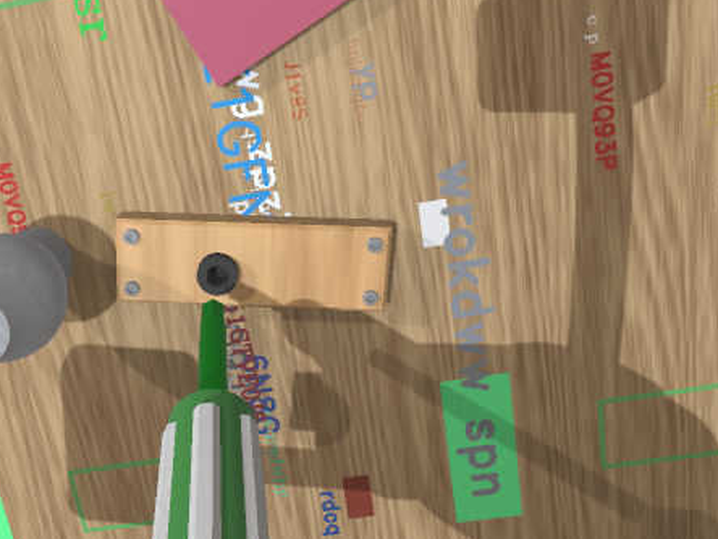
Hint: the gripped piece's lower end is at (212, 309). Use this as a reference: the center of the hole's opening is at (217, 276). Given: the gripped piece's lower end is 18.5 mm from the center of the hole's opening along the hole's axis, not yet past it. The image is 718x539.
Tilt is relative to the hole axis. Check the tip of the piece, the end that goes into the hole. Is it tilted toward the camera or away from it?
Toward the camera

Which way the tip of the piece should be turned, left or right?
It should be turned to the right.

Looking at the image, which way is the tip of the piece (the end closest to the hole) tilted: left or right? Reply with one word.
left

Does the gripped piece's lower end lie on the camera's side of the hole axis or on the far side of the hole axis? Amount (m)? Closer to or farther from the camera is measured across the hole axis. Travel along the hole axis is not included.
Far side, 0.0044 m

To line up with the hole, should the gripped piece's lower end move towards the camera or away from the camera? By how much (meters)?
Towards, 0.0044 m

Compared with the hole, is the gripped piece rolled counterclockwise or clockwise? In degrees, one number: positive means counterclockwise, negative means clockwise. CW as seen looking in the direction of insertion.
1

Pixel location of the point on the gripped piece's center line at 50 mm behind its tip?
(212, 404)

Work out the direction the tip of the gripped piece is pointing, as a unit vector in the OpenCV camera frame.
[0.00, -0.41, 0.91]

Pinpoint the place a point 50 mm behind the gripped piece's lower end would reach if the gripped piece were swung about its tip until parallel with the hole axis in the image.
(198, 382)

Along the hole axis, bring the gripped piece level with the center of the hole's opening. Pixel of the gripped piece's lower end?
(216, 289)
